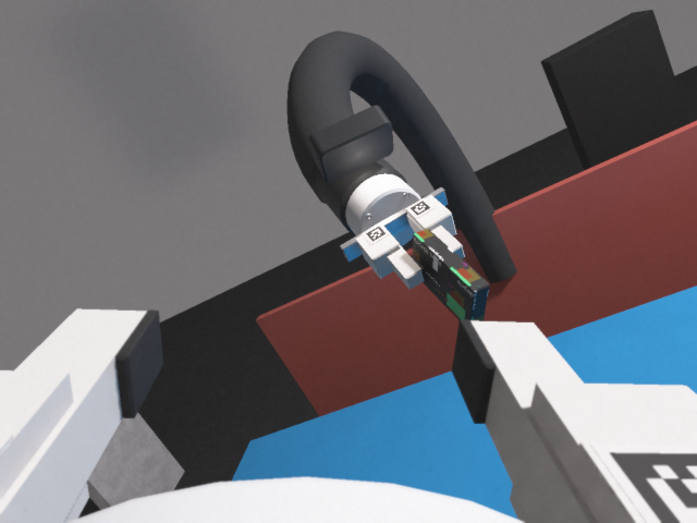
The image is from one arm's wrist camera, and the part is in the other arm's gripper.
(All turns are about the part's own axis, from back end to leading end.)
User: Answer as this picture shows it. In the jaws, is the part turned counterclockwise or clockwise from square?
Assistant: Clockwise
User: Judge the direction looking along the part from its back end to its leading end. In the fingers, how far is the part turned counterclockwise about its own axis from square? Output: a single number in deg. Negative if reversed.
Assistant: 16
